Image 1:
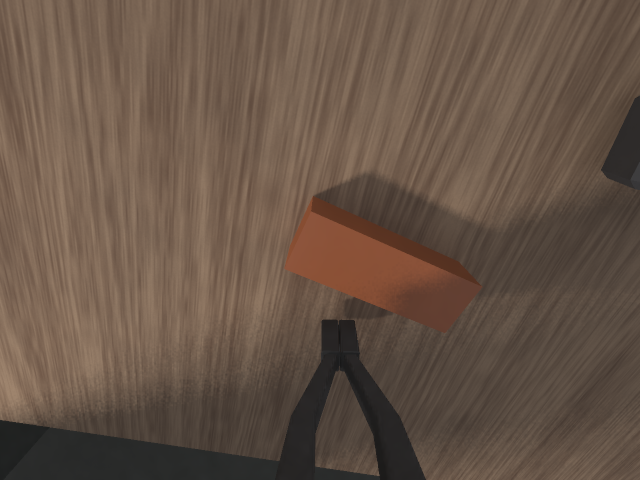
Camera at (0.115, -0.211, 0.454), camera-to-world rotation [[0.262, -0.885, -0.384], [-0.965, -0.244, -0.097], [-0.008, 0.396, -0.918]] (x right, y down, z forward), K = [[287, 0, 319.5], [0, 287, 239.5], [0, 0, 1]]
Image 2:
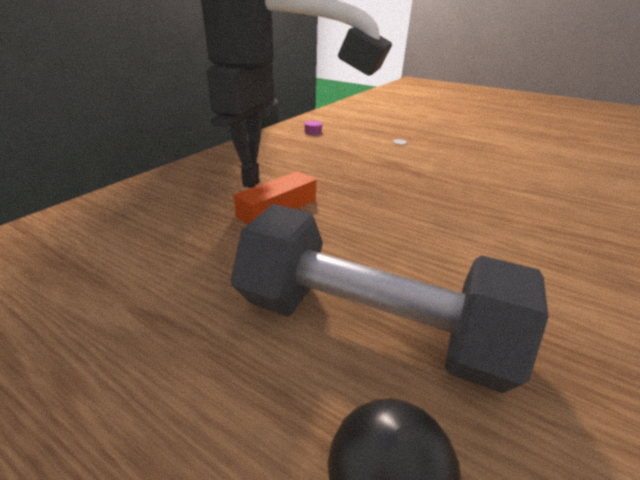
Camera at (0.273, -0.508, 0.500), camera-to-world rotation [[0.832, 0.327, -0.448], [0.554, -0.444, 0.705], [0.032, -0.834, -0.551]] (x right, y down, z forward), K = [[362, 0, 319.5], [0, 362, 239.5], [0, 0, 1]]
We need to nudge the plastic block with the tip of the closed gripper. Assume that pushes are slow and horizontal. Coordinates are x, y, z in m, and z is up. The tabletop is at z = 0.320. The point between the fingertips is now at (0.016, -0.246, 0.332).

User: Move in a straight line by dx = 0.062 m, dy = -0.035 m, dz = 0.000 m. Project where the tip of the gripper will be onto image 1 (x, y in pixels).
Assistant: (447, 242)

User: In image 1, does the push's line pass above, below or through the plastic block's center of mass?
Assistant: Below it

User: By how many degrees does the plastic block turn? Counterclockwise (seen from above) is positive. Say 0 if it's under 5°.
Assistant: 48

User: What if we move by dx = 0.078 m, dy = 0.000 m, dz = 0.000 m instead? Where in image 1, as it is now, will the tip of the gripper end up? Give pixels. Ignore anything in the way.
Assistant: (389, 190)

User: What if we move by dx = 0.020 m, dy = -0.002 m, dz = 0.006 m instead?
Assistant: (354, 307)

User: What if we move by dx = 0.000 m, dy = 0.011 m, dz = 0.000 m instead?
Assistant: (317, 324)
